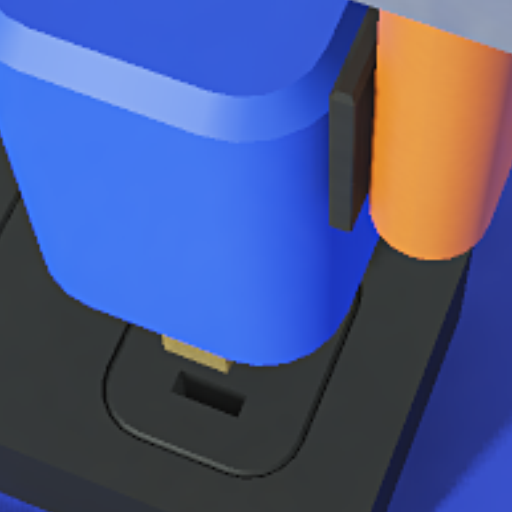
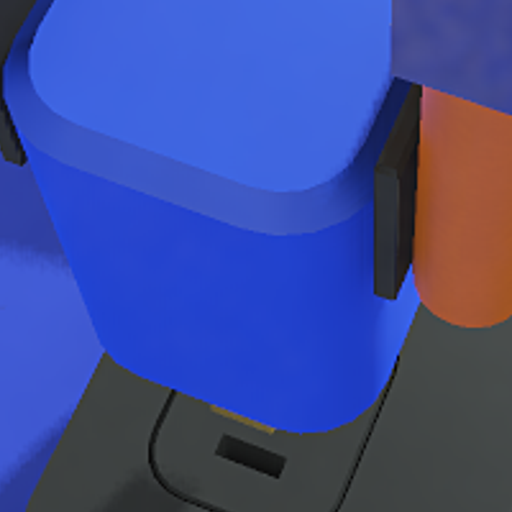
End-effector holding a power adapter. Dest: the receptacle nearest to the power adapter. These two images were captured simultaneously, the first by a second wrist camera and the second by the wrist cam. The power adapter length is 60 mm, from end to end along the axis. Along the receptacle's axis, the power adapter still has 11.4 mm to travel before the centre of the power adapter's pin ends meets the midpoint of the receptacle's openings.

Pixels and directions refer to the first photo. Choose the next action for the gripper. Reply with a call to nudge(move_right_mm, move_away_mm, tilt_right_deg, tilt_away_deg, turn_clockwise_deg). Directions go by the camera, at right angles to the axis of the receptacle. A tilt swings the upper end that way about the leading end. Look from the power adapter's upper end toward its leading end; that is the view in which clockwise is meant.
nudge(0.2, 0.1, 0, -1, 0)

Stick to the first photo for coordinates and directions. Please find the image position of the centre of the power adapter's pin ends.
(226, 295)

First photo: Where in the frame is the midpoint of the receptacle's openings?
(234, 336)

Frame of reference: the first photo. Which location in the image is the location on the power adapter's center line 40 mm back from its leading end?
(200, 88)

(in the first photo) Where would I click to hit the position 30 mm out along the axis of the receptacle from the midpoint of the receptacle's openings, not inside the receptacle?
(218, 212)

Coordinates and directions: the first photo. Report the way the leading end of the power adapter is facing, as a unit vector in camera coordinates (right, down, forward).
[0.00, 0.51, 0.86]

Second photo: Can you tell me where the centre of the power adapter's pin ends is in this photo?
(271, 358)

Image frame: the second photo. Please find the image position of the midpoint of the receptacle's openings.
(275, 400)

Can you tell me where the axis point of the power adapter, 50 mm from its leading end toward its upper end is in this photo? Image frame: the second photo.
(234, 107)

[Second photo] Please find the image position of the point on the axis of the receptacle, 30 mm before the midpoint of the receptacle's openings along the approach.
(258, 282)

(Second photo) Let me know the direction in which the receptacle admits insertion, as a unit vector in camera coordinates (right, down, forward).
[0.00, 0.49, 0.87]

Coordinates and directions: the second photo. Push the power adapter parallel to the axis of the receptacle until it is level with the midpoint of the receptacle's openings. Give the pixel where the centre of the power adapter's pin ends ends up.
(277, 399)

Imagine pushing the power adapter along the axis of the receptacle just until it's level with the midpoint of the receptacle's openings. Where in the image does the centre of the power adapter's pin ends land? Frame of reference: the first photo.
(232, 338)

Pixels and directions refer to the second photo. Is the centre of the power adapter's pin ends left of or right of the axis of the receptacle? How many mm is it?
right, 0.2 mm
